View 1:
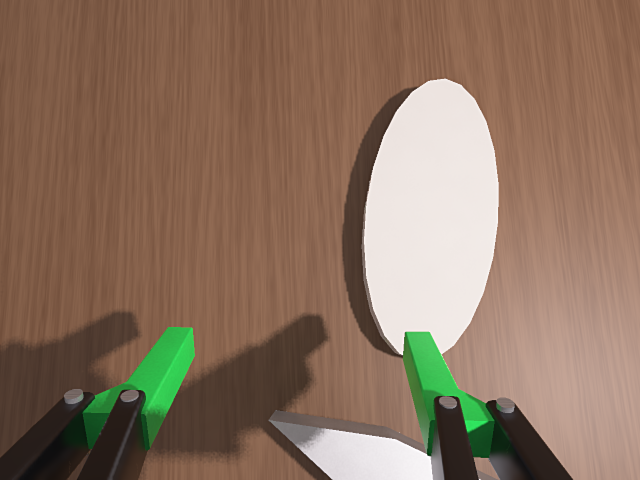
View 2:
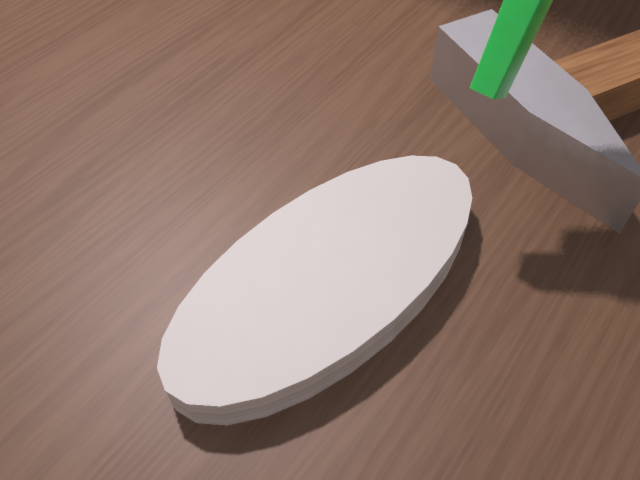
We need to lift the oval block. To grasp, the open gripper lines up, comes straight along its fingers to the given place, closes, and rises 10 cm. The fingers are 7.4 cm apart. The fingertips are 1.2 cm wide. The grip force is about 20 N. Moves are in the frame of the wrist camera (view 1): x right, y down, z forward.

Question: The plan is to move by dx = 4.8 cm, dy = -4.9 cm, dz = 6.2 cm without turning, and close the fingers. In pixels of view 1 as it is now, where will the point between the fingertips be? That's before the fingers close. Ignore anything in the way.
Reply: (404, 213)

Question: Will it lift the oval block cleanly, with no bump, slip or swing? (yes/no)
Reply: no
